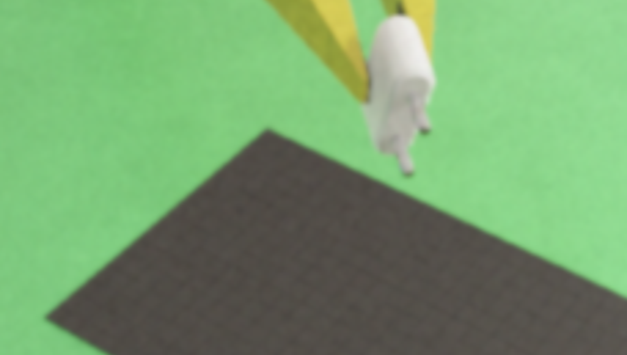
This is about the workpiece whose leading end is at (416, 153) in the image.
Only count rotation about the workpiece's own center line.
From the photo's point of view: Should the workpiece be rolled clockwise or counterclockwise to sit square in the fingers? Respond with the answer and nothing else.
Counterclockwise

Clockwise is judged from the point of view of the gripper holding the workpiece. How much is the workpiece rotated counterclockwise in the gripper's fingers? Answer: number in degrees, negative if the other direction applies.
13.2

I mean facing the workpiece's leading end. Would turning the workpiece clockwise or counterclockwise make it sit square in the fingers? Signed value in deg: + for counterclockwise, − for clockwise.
13.2

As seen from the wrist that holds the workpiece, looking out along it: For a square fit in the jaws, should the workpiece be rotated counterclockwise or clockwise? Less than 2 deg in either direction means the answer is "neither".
Clockwise
